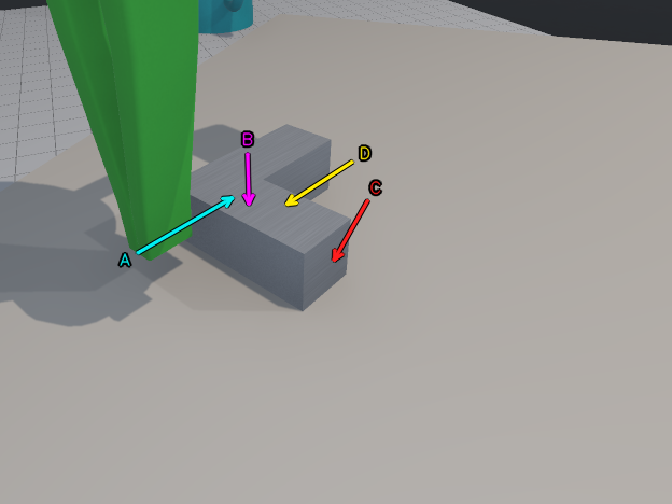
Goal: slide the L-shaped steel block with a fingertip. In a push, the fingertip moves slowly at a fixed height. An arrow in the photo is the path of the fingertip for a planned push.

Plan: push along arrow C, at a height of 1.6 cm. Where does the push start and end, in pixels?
From [367, 200] to [334, 259]

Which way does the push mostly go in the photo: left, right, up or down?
down

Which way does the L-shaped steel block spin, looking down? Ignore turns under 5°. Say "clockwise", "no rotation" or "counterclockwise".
clockwise
